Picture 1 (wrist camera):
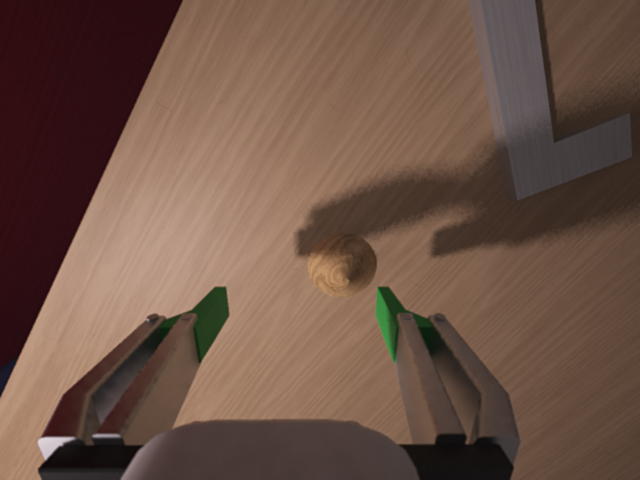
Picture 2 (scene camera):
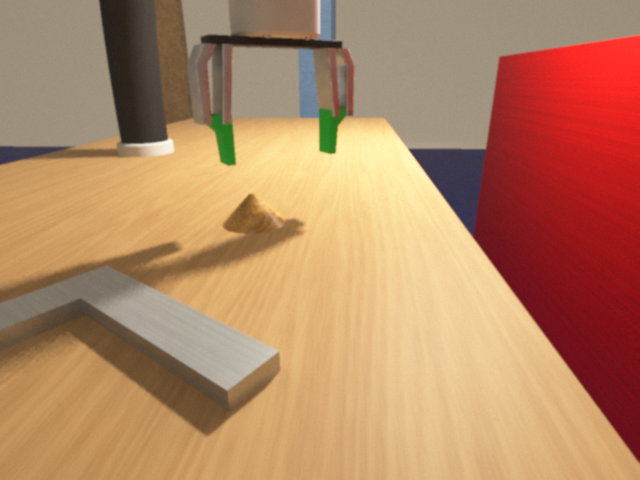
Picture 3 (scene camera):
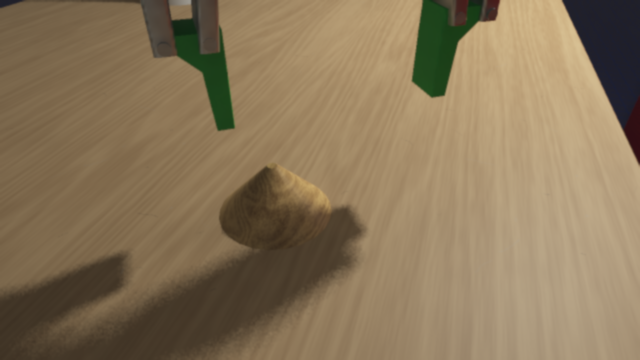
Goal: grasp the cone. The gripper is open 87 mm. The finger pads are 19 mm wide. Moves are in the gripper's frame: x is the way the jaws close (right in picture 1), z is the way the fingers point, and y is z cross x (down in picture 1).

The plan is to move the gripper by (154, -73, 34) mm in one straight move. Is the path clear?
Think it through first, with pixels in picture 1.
Path of the gripper's tip: (302, 301) to (545, 170)
Height above the table: 54 mm to 20 mm
Nothing is in the way.
Answer: Yes.

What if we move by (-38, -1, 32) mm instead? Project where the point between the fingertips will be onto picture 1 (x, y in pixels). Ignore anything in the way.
(251, 276)
